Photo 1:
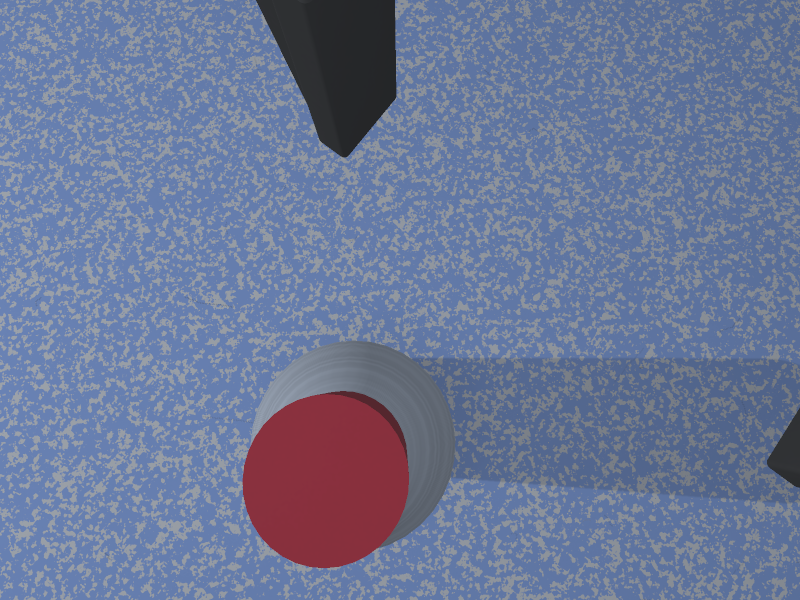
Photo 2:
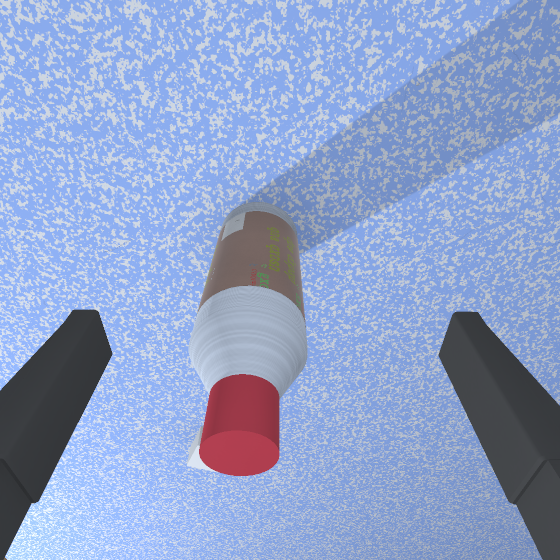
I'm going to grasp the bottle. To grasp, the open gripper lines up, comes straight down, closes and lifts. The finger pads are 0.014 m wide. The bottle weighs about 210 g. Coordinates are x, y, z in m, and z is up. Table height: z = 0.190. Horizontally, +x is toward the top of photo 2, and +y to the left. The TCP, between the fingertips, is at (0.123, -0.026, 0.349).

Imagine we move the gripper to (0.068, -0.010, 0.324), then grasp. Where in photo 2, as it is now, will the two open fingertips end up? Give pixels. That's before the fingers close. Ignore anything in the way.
(125, 393) and (350, 394)

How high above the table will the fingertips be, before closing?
0.134 m

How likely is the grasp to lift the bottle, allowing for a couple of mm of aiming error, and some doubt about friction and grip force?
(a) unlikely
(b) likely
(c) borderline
b

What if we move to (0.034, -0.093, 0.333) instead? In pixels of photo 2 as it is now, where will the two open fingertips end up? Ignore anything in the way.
(326, 461) and (534, 461)

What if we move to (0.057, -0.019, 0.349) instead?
(133, 470) and (381, 470)

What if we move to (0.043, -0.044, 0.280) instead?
(226, 358) and (394, 359)

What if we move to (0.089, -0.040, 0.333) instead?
(188, 374) and (445, 375)
